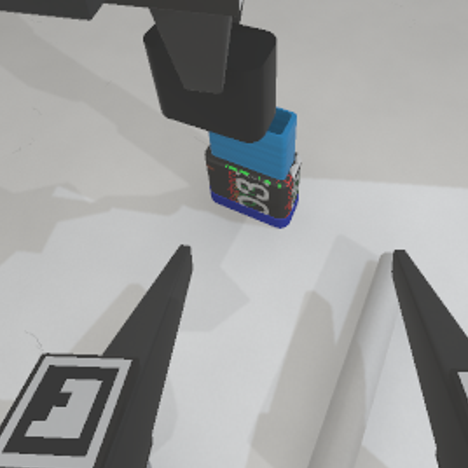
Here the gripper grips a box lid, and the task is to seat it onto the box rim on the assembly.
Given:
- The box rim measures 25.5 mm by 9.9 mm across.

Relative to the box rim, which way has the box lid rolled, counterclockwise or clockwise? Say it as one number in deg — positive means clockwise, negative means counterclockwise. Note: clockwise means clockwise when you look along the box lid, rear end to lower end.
-2
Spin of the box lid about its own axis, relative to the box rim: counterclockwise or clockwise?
Counterclockwise
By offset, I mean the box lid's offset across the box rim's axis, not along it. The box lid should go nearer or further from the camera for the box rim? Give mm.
Nearer, 2 mm.
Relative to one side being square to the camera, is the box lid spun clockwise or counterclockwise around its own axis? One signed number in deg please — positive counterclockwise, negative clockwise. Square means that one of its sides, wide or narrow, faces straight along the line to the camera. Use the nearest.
-32
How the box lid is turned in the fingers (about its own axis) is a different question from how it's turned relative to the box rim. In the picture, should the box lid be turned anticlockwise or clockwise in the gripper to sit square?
anticlockwise
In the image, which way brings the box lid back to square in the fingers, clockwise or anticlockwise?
anticlockwise
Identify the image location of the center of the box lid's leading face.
(218, 110)
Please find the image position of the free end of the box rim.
(250, 112)
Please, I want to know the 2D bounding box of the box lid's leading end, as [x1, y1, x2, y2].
[154, 78, 280, 147]
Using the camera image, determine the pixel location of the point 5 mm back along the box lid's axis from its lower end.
(216, 97)
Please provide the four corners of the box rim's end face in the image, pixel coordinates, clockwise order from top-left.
(219, 88), (298, 113), (285, 139), (203, 111)
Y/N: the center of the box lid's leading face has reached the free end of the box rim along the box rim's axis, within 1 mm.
Yes
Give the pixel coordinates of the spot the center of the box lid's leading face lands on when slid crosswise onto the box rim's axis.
(250, 112)
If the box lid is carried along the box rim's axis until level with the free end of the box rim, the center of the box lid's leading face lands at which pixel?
(218, 110)
